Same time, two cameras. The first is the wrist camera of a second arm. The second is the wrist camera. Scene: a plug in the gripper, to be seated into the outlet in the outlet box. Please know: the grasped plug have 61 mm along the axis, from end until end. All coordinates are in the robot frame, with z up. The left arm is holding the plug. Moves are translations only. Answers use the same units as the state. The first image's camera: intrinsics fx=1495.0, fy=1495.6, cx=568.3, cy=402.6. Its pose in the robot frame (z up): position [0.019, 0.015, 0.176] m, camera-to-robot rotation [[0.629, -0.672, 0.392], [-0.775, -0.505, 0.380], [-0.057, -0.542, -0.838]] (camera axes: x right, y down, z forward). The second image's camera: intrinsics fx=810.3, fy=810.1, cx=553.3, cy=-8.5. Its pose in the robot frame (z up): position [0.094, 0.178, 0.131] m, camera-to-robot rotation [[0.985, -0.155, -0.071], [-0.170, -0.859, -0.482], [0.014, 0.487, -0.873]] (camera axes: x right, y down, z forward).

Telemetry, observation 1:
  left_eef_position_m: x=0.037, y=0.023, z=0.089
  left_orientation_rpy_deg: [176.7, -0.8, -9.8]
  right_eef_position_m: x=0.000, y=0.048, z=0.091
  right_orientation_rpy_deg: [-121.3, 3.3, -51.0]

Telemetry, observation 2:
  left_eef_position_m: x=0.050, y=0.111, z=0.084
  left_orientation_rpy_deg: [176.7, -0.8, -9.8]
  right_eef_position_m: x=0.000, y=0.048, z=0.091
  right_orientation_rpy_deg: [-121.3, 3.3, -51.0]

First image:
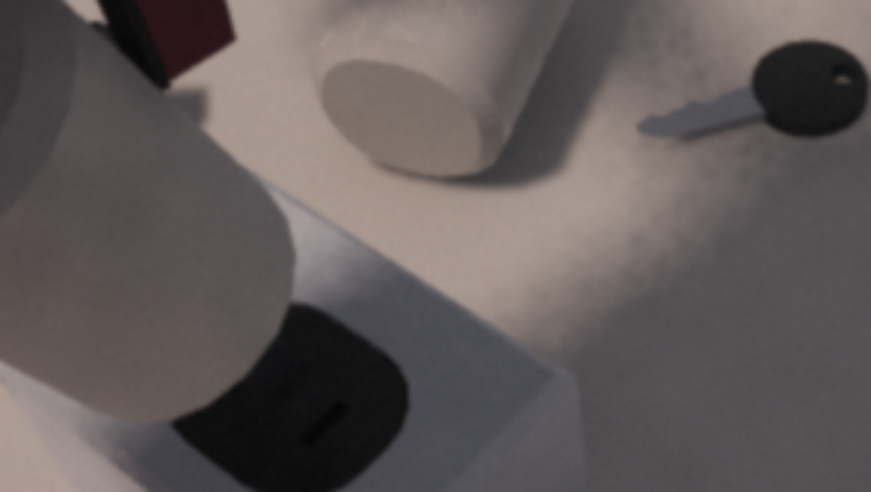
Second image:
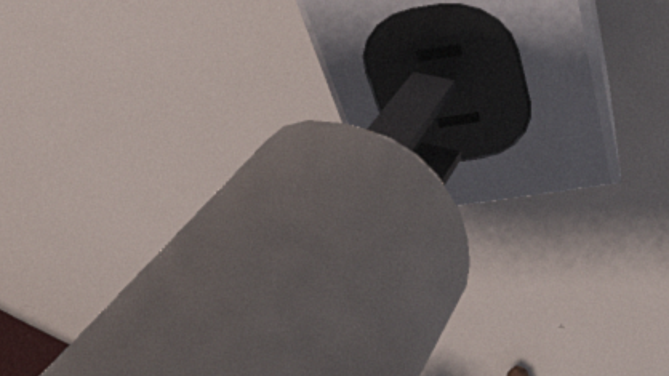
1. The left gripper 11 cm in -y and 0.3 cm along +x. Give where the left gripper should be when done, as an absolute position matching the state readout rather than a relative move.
x=0.053, y=0.001, z=0.084

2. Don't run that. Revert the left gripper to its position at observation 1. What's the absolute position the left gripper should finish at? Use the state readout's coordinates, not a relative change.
x=0.037, y=0.023, z=0.089
